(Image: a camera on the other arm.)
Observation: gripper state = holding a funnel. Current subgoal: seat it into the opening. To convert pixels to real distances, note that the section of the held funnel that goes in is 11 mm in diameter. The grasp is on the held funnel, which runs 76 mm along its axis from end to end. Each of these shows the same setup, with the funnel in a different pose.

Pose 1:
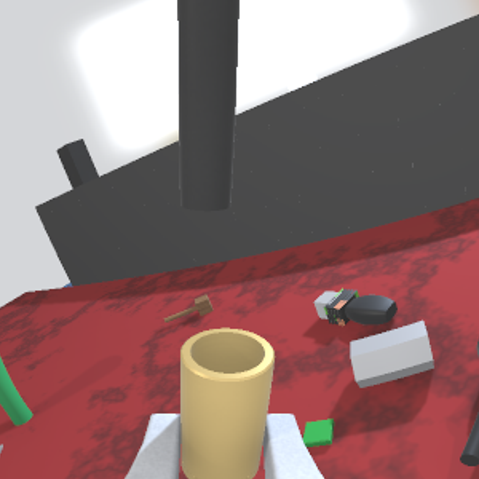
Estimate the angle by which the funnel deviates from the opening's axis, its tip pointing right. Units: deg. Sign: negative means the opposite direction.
0
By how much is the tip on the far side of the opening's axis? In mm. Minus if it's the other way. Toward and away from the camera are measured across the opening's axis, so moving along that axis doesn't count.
1.4
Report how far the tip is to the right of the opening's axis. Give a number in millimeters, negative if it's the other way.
-4.9
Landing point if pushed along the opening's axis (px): (202, 346)

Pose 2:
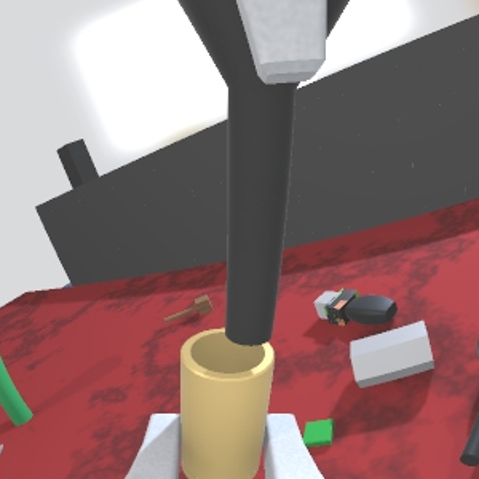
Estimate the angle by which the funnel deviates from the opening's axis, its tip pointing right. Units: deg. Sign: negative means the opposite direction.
0
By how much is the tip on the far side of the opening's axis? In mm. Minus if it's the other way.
-1.3
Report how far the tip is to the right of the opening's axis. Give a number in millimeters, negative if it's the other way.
3.7
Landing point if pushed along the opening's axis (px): (246, 356)

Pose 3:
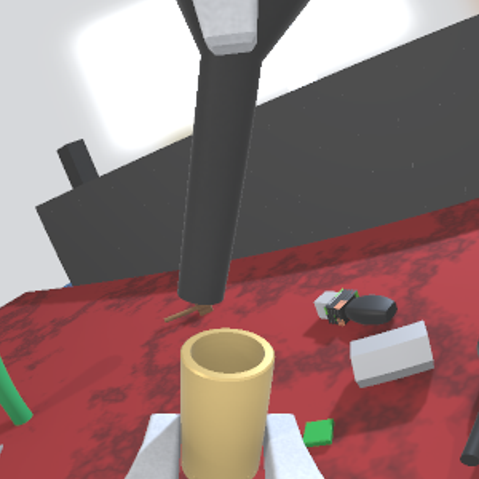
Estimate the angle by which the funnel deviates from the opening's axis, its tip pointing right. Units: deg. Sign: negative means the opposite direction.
-6
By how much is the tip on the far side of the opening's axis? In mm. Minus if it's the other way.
2.1
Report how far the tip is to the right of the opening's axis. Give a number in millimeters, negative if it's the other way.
-5.6
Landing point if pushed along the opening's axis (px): (199, 344)

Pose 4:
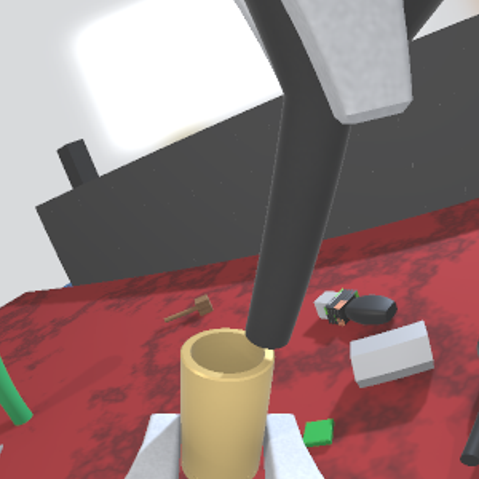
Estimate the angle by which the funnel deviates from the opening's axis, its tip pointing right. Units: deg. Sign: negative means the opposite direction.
-7
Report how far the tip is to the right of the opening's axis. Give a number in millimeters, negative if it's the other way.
7.4
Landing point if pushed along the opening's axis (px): (265, 352)

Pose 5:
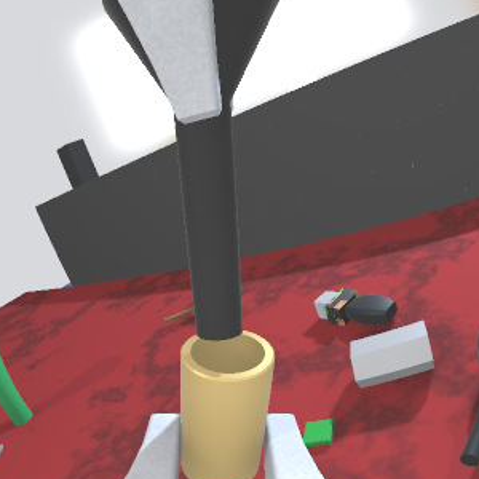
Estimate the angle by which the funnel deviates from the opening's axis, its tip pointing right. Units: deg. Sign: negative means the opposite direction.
6
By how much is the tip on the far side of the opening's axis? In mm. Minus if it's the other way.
0.5
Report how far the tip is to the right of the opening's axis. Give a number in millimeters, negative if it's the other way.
-1.8
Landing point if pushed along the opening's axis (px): (218, 349)

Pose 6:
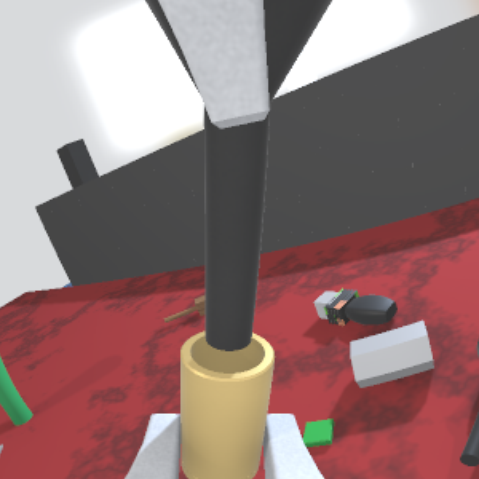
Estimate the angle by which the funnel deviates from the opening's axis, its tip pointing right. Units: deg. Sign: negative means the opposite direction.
0
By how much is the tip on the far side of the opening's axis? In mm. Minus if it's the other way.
0.0
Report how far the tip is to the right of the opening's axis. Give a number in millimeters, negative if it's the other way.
0.0
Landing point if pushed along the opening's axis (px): (227, 351)

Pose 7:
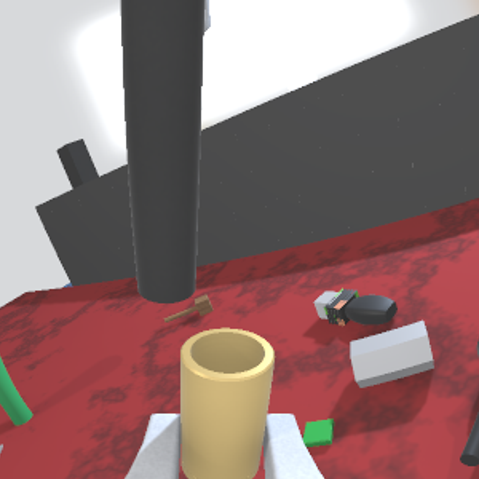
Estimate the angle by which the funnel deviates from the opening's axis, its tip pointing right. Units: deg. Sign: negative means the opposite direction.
0
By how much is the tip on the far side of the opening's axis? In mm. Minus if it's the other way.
-10.5
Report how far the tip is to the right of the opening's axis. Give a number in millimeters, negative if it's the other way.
-10.6
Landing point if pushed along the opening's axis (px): (168, 383)
